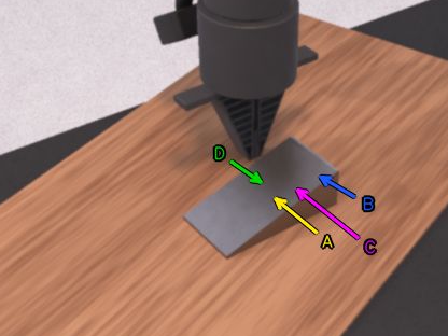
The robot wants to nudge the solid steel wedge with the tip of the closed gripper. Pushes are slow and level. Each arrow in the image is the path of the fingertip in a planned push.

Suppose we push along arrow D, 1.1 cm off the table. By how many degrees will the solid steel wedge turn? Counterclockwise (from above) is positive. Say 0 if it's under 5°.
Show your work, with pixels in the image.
The push goes from [231, 161] to [260, 181].
In the image, it goes mostly right.
The center of mass is at [275, 192].
The push's line passes through the center of mass.
Pushing right, through the center of mass, slides it with almost no turn.
Answer: 0
